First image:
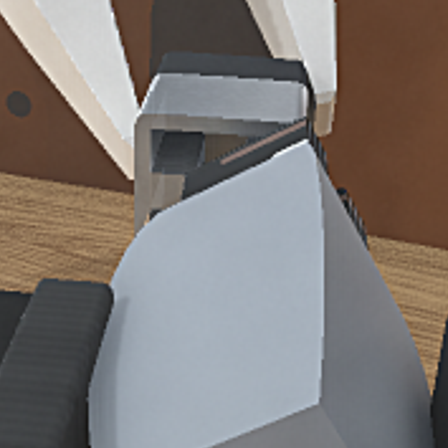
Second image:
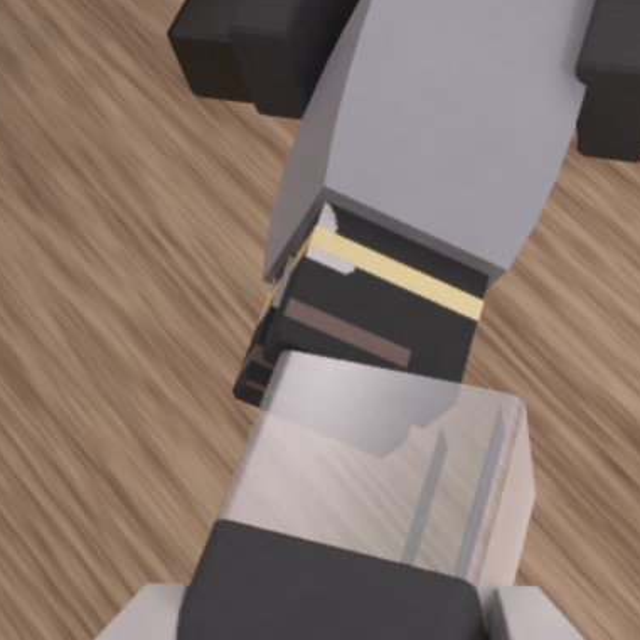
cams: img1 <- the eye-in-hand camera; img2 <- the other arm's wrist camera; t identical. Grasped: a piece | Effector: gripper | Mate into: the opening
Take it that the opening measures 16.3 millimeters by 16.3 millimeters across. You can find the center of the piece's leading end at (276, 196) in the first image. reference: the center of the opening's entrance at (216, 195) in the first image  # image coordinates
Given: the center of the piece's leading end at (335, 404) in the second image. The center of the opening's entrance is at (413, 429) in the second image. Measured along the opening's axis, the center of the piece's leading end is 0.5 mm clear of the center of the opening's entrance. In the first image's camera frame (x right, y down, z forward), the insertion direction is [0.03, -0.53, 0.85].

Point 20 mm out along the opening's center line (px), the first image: (200, 278)
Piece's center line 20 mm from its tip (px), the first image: (275, 280)
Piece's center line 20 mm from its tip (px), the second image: (394, 221)
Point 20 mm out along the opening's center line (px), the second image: (473, 241)
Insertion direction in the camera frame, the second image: [-0.30, 0.83, -0.47]
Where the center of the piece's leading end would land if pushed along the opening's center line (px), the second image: (333, 408)
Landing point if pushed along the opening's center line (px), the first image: (276, 194)
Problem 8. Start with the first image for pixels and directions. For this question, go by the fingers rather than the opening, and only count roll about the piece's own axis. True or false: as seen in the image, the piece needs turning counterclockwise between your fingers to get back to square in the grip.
False
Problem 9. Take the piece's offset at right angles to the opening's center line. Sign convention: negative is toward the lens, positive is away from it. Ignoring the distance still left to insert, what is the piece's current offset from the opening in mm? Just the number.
-1
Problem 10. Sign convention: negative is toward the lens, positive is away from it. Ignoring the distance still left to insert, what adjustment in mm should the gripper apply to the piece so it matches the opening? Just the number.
1
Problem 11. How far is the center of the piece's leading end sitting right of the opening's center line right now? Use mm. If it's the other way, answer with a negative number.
7
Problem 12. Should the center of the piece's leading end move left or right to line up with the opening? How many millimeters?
7 mm left
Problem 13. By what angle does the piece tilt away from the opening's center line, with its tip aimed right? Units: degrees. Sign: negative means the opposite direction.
-2
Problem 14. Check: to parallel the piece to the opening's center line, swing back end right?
No
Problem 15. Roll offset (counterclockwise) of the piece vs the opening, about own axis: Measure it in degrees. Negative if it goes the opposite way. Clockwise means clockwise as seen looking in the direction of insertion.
31
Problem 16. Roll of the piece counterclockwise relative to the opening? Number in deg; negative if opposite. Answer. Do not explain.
31
